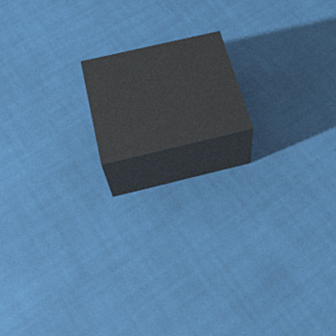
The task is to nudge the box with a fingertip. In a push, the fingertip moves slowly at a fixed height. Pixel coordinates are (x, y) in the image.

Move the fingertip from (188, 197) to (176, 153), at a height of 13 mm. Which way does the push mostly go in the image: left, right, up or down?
up

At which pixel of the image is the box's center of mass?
(166, 113)

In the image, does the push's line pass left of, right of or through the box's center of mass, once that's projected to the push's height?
Through it

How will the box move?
It slides along with almost no turn.
